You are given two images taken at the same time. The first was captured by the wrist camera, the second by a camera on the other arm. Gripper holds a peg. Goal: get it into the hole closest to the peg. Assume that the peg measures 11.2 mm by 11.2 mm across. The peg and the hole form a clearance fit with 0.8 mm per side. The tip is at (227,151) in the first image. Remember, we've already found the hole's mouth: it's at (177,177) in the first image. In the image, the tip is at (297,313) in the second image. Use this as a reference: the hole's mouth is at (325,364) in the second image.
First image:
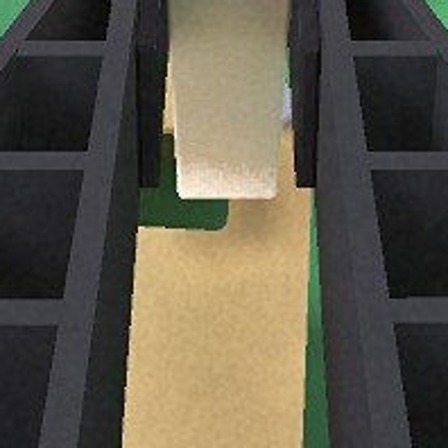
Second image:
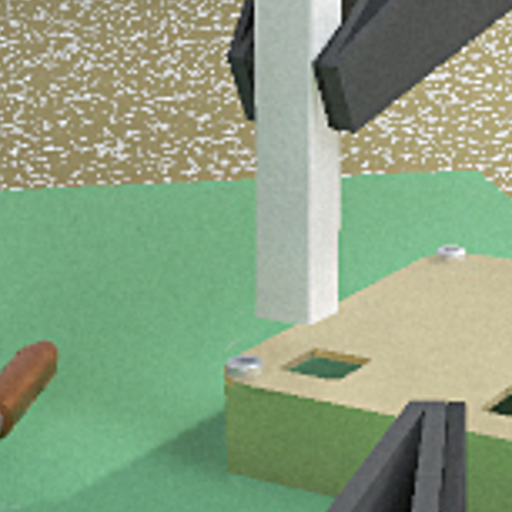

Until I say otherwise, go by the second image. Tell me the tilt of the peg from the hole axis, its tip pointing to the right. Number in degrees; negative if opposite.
-1.3
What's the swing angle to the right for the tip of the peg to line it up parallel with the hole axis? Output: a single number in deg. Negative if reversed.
1.3
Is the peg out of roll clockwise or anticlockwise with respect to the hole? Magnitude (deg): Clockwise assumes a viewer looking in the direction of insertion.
3.5° anticlockwise
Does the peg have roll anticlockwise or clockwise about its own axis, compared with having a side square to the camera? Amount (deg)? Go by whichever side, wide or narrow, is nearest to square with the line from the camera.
28.9° clockwise
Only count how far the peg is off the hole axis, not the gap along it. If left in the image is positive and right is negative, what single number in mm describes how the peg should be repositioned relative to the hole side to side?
-4.9 mm
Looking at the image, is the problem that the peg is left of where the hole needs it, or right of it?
It's left of it.
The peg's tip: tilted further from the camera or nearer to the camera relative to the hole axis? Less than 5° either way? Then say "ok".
ok
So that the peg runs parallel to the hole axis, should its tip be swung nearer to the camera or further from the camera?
Further
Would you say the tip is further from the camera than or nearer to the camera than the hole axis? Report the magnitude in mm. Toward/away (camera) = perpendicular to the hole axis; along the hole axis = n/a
3.5 mm further
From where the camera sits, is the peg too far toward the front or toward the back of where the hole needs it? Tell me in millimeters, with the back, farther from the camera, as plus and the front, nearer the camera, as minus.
+3.5 mm
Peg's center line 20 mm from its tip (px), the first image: (228,76)
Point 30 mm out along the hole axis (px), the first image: (171,56)
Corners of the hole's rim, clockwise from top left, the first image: (130,125), (233,131), (226,231), (118,225)
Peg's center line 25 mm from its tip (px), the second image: (297,177)
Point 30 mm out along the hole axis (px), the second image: (323,203)
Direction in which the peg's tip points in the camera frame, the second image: [-0.05, 0.96, 0.28]
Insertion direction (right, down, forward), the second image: [-0.04, 0.95, 0.32]
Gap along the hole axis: 8.6 mm
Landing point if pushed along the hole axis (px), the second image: (297,358)
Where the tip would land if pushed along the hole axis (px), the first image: (227,182)
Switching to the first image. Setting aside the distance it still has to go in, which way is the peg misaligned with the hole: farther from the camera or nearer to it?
Nearer
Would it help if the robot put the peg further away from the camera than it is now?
Yes
